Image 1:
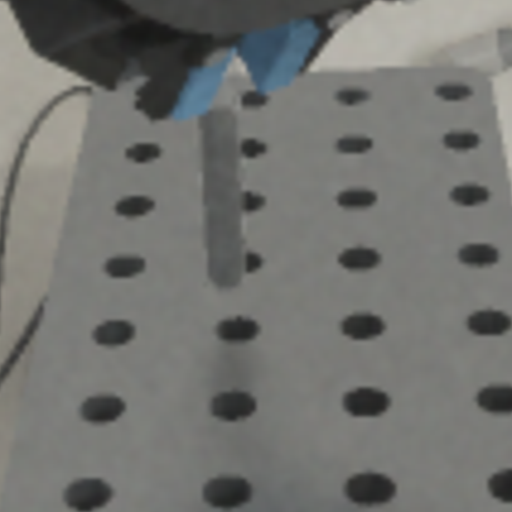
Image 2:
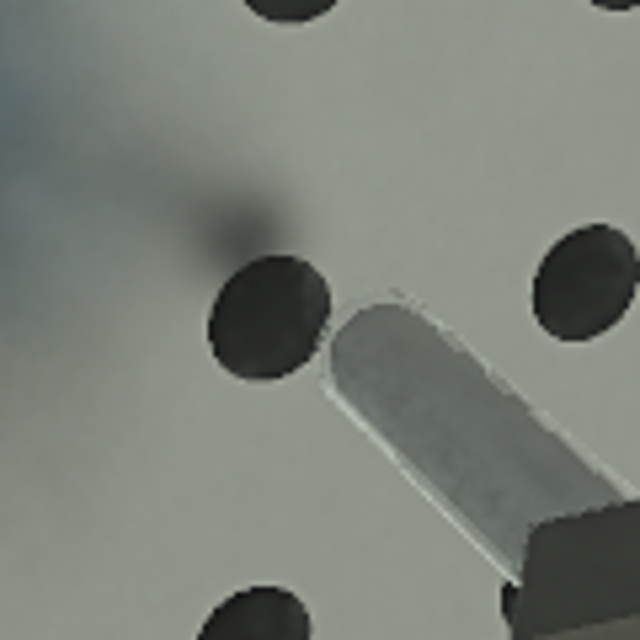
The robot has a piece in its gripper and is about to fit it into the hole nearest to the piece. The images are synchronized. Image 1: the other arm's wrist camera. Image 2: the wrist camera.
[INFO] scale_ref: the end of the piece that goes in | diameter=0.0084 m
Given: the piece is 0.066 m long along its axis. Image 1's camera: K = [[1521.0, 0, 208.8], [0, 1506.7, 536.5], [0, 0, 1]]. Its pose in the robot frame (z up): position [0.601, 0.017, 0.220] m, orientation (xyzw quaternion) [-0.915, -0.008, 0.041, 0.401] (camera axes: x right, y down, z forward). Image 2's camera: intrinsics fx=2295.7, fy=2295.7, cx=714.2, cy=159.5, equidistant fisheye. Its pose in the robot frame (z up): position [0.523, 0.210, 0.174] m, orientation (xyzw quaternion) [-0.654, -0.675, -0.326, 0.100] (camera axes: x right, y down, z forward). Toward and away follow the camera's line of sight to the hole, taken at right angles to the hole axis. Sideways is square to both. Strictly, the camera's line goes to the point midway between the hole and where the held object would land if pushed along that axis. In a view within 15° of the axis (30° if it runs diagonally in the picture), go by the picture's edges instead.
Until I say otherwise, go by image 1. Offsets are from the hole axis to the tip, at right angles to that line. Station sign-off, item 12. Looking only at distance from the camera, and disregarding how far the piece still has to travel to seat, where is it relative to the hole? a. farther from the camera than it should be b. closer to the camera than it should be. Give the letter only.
a

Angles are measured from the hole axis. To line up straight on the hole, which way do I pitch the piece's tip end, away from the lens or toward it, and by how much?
Toward the lens, 2°

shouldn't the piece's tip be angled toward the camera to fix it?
yes

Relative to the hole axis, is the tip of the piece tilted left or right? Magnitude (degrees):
1 degree left
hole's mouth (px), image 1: (237, 329)
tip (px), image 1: (226, 282)
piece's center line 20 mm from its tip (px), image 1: (222, 196)
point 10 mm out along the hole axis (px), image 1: (234, 288)
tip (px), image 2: (370, 345)
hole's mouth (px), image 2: (270, 319)
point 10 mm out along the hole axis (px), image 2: (334, 376)
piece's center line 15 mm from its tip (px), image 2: (475, 445)
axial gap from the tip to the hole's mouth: 9.6 mm
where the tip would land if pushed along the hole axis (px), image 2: (307, 291)
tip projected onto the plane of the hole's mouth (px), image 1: (229, 322)

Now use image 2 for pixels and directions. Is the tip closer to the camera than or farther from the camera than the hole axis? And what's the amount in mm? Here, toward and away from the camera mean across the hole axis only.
0.8 mm farther

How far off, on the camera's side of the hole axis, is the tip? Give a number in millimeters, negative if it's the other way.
-0.8
